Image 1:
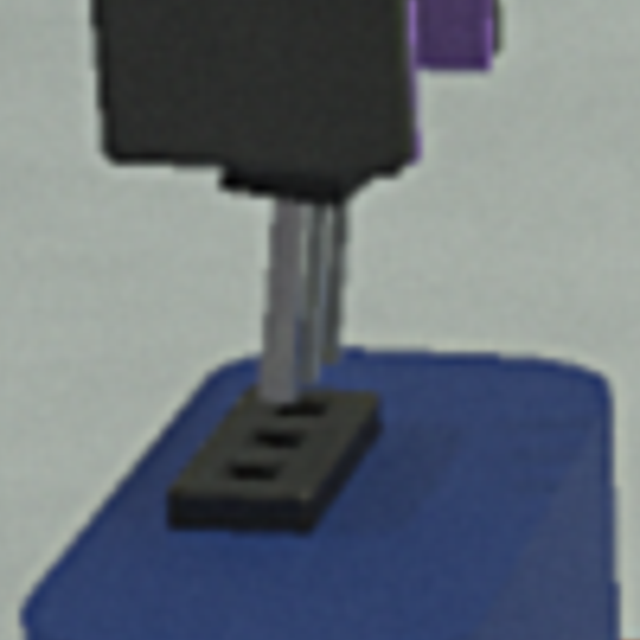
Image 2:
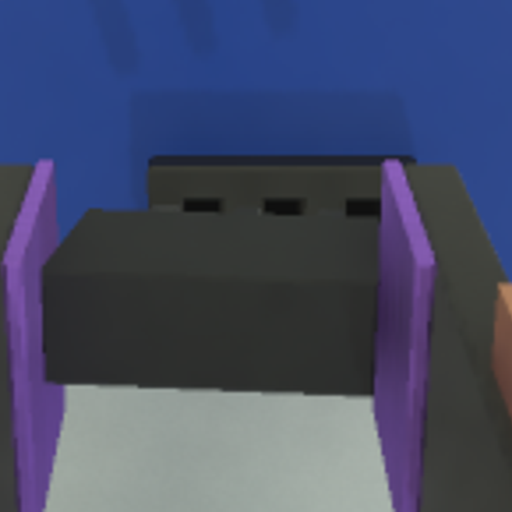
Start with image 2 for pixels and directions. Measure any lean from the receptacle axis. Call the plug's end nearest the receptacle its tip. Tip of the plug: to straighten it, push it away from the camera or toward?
Toward
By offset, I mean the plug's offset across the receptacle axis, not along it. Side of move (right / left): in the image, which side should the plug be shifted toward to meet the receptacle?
Right
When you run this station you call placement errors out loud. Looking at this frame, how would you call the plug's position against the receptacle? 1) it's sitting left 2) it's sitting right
1
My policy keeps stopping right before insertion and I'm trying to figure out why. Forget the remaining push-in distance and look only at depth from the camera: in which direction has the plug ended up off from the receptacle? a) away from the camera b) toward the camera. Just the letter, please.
b
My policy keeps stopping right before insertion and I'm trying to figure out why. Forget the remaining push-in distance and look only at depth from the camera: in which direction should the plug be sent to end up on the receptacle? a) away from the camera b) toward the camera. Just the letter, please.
a
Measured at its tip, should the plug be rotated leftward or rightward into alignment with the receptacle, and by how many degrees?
Leftward, 5.5°
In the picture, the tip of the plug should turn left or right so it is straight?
left
